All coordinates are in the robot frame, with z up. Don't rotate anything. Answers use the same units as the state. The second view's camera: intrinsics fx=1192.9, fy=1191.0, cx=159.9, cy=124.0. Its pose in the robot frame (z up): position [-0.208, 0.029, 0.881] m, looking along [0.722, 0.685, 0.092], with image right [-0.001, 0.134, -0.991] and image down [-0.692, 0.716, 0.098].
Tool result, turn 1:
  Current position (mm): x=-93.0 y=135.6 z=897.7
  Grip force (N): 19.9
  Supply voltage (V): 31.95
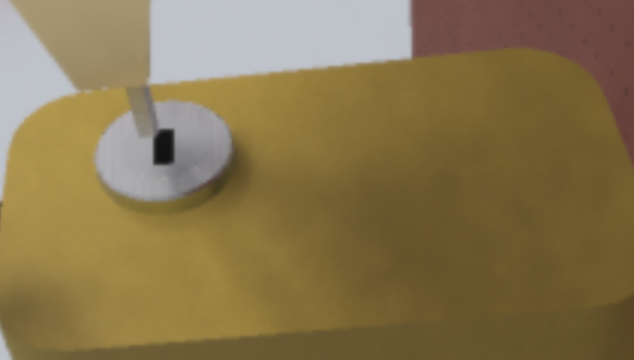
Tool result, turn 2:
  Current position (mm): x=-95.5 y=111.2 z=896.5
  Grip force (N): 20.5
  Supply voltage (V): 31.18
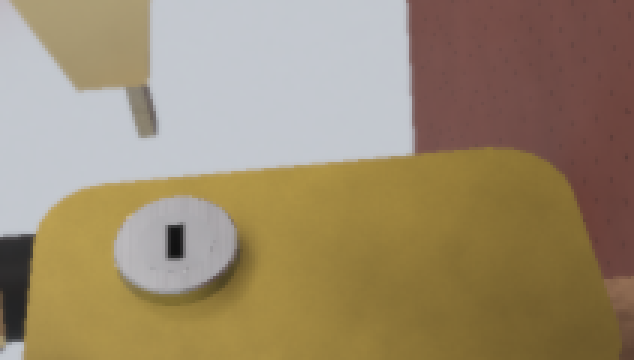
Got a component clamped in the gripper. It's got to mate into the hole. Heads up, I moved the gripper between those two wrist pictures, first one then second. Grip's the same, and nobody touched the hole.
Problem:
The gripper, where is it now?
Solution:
x=-95.5 y=111.2 z=896.5
